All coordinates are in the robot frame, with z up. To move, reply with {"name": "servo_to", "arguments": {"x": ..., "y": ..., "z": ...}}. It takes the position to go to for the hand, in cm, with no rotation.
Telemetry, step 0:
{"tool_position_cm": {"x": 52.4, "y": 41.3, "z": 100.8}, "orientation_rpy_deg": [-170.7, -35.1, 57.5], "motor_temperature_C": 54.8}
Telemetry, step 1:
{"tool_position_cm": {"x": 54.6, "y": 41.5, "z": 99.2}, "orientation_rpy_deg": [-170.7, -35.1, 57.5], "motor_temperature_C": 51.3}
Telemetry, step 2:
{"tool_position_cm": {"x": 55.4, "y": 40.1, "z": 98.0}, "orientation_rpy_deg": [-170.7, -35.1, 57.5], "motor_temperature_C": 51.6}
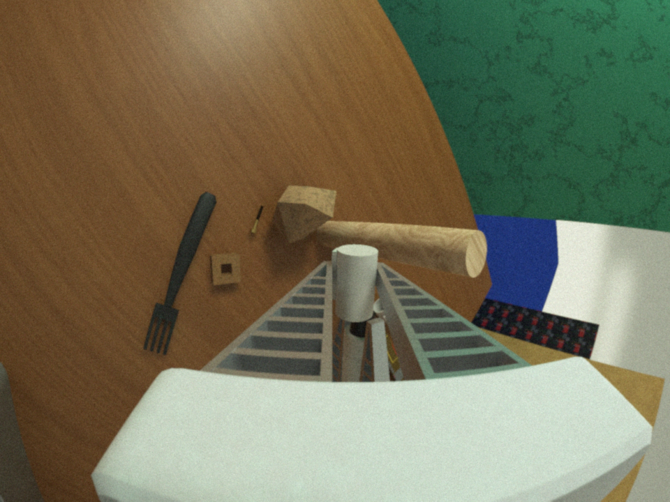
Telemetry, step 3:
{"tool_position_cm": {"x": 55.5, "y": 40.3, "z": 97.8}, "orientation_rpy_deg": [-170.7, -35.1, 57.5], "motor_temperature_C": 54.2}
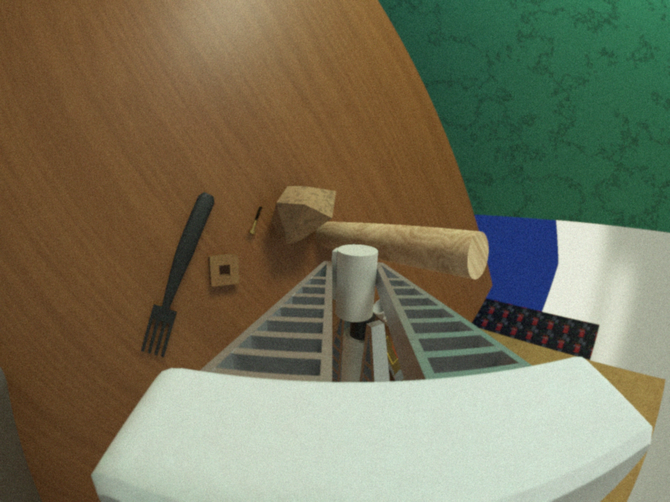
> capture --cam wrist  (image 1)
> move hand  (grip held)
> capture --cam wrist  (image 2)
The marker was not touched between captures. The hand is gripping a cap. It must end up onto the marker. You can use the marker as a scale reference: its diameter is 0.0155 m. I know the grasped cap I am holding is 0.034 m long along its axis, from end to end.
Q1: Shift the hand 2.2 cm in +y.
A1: {"name": "servo_to", "arguments": {"x": 55.5, "y": 42.5, "z": 97.8}}

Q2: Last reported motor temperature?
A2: 54.2 C
